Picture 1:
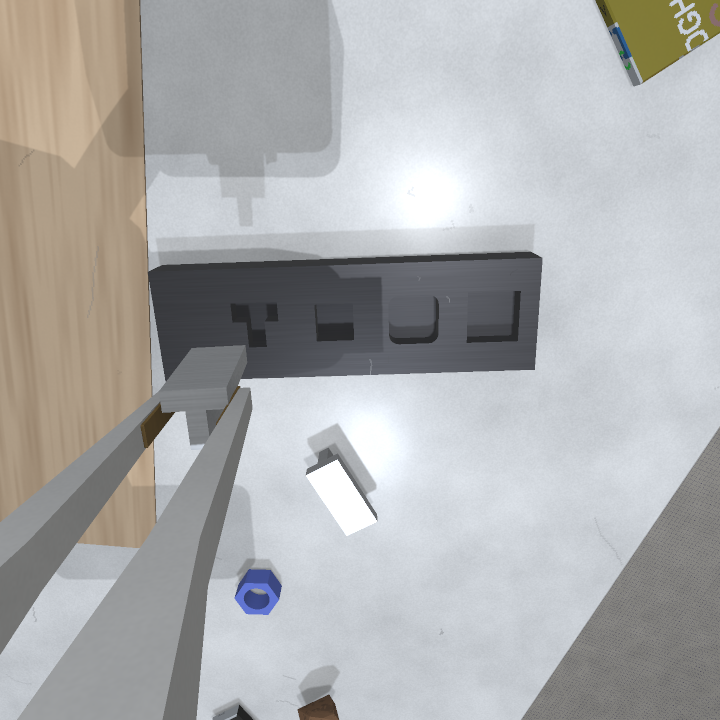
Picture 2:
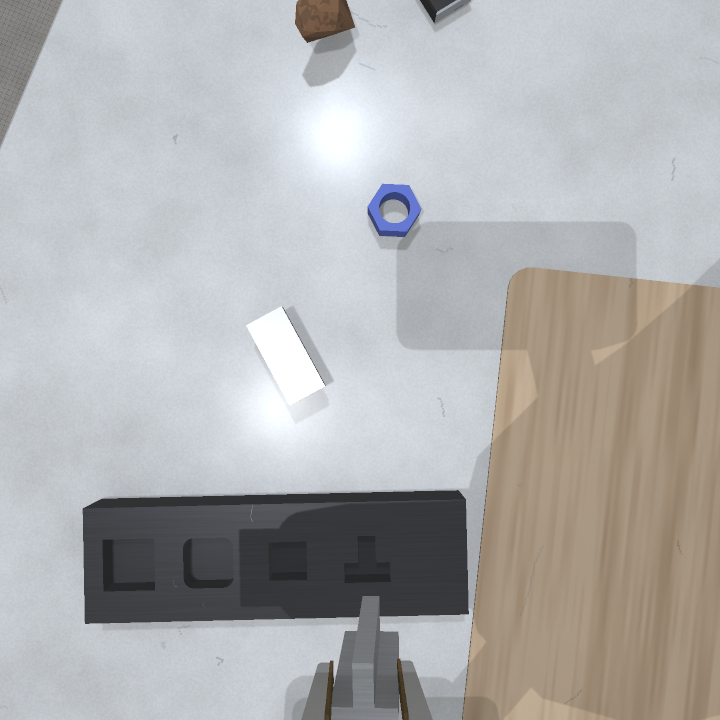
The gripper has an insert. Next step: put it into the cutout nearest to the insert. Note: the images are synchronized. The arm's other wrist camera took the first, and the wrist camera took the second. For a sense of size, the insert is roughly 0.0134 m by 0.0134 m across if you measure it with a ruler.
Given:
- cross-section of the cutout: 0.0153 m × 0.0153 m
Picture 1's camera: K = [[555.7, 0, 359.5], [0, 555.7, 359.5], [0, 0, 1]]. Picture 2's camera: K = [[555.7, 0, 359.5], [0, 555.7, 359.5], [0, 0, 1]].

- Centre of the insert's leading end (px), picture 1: [221, 371]
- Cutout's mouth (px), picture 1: [255, 325]
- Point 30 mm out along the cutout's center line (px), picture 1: [236, 353]
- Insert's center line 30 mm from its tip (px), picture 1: [197, 419]
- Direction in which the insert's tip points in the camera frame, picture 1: [-0.07, -0.31, 0.95]
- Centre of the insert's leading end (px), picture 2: [371, 622]
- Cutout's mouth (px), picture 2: [367, 559]
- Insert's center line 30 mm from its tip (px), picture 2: [363, 696]
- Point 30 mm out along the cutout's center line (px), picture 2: [368, 597]
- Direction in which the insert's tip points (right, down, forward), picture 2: [0.07, -0.01, 1.00]
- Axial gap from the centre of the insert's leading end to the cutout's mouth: 44.9 mm
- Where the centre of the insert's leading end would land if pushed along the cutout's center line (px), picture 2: [368, 559]
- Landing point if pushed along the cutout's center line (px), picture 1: [254, 324]
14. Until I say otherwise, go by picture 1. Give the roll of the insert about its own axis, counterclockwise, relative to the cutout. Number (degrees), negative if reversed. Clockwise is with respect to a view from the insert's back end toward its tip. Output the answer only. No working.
0
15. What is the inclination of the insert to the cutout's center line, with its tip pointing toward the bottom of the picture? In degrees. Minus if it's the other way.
1
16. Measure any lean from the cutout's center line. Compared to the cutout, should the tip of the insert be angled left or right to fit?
Right.
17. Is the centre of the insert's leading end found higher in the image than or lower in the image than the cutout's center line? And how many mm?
Higher, 0.2 mm
